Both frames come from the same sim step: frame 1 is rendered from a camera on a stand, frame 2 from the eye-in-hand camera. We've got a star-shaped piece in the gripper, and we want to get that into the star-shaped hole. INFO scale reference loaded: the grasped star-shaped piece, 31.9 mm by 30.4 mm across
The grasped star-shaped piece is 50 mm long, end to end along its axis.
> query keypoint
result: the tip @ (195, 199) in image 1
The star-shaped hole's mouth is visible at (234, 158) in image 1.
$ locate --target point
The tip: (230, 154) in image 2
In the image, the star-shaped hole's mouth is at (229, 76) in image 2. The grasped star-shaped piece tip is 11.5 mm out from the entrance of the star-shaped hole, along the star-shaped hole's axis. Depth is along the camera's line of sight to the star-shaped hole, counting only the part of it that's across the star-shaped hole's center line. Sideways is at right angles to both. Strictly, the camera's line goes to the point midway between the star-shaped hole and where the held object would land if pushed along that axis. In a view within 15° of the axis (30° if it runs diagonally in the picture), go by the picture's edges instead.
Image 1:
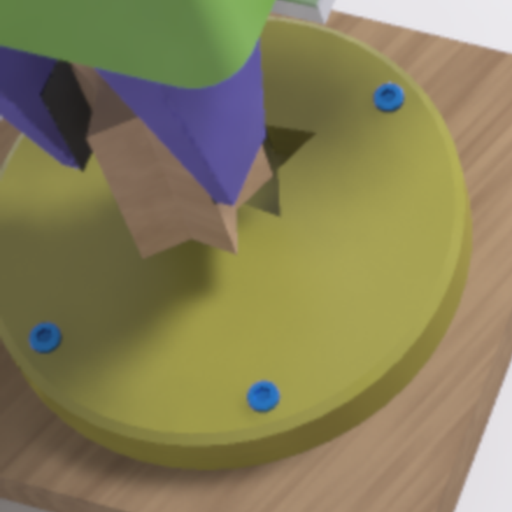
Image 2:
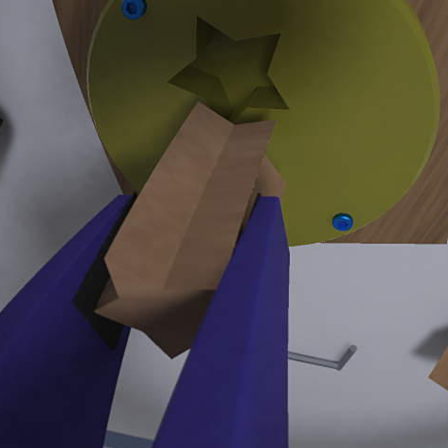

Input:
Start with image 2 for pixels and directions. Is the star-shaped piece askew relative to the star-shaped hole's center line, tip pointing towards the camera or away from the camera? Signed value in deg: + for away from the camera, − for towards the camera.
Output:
1
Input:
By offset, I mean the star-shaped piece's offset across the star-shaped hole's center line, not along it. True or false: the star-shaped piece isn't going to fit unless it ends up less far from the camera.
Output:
True
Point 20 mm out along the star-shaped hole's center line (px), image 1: (216, 112)
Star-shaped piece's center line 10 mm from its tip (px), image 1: (185, 176)
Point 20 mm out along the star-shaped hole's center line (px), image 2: (204, 115)
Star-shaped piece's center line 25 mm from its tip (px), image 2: (202, 221)
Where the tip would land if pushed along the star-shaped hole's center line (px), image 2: (241, 130)
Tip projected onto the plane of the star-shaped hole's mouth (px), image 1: (206, 225)
